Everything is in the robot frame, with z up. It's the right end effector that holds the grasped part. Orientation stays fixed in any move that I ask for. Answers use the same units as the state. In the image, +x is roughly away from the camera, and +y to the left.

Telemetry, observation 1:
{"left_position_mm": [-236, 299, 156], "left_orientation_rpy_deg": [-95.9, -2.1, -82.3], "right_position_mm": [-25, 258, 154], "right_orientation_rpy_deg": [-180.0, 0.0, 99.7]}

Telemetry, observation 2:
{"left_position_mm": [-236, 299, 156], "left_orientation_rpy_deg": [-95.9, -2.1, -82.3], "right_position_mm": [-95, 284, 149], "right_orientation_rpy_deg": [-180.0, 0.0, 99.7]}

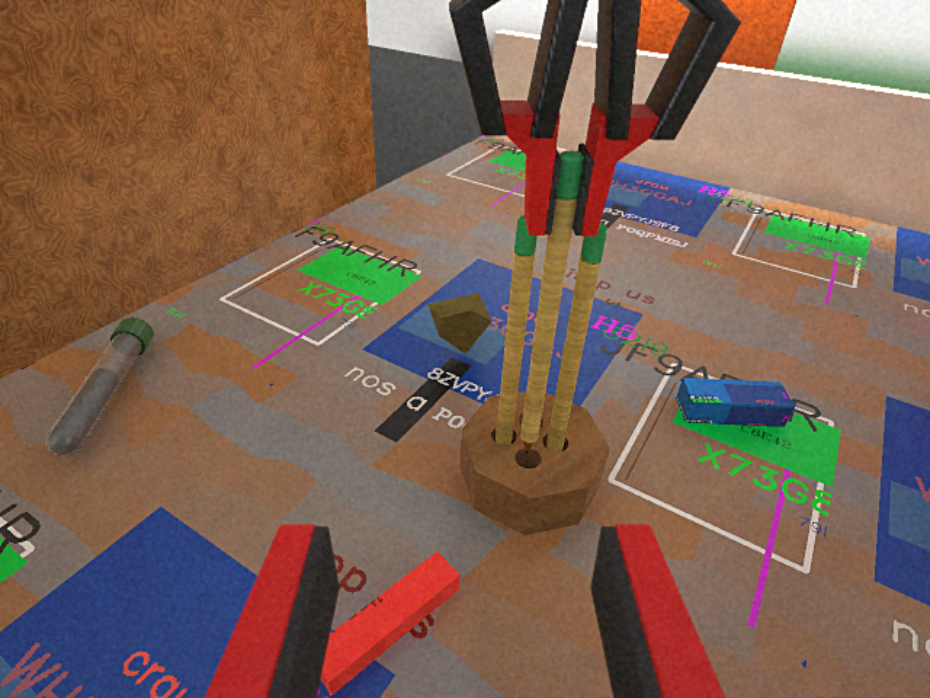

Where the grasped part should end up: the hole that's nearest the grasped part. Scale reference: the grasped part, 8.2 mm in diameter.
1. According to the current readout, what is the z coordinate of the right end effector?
149
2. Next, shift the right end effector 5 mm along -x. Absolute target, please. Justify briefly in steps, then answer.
Now at [-95, 284, 149]
Move by [-5, 0, 0]
x: -95 - 5 = -100
y: 284 + 0 = 284
z: 149 + 0 = 149
Answer: [-100, 284, 149]
